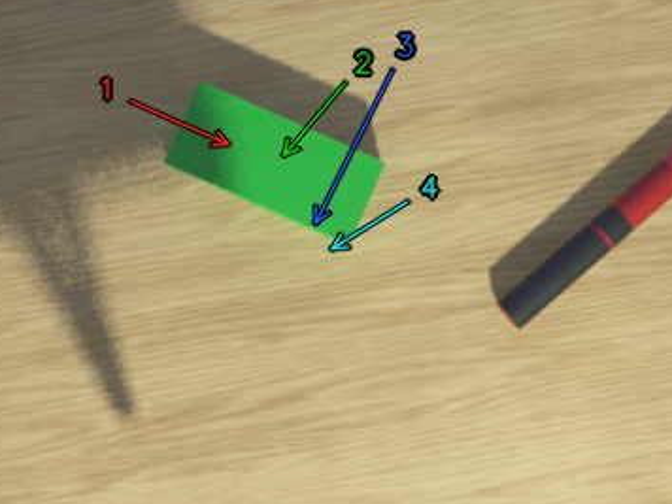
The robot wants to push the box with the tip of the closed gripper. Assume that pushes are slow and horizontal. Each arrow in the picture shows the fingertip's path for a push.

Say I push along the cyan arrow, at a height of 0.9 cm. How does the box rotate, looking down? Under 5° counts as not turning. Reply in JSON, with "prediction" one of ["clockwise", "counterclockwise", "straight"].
{"prediction": "clockwise"}
